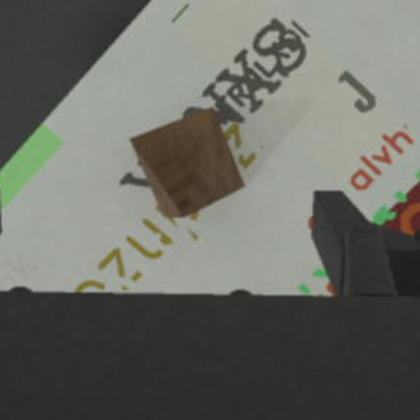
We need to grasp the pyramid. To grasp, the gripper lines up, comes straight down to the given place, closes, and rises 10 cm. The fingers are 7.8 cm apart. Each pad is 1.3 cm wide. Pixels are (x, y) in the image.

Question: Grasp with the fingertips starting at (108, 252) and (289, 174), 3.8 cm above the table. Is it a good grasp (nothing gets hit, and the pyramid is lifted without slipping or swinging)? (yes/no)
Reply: yes
